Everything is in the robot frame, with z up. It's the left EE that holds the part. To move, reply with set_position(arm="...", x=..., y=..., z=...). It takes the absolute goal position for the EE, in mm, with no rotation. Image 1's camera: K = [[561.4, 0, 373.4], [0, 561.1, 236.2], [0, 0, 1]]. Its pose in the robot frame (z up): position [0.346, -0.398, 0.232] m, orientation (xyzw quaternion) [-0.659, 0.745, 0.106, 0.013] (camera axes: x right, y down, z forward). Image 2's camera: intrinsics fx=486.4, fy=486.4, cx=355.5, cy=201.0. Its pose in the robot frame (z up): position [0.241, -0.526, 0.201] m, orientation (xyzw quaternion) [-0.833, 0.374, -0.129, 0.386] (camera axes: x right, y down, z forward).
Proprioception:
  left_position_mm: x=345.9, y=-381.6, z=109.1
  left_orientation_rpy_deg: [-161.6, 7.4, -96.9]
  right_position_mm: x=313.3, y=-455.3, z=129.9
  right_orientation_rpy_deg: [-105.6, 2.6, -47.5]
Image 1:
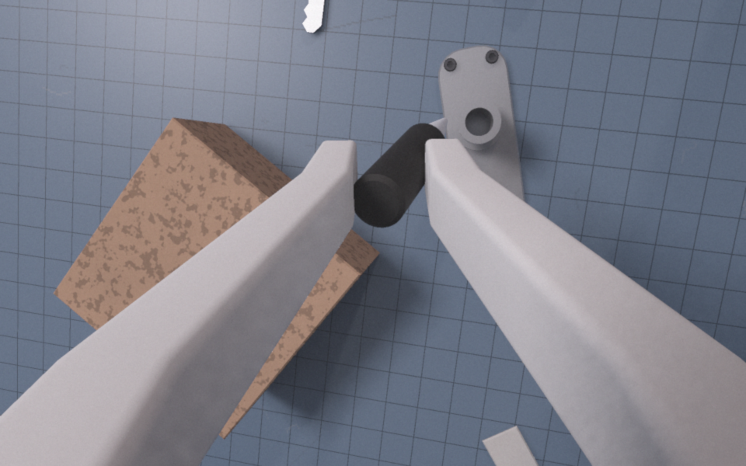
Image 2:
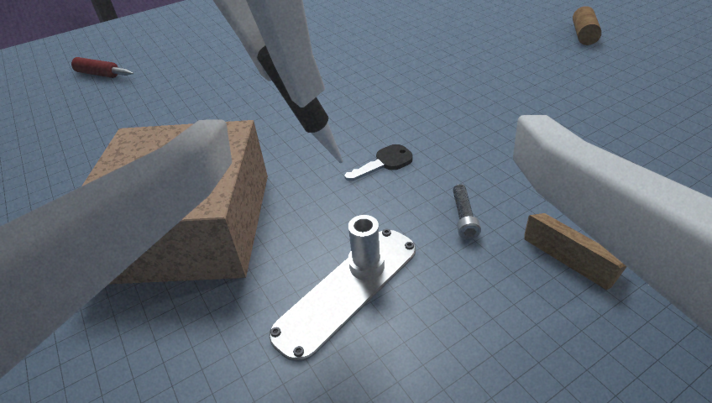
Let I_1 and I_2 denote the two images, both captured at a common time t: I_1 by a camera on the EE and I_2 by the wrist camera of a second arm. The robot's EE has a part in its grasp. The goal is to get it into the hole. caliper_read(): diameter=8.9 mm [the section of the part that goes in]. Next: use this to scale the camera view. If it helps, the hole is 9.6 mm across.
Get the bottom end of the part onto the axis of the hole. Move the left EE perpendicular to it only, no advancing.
set_position(arm="left", x=346.0, y=-392.2, z=109.1)

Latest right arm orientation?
[-105.6, 2.6, -47.5]
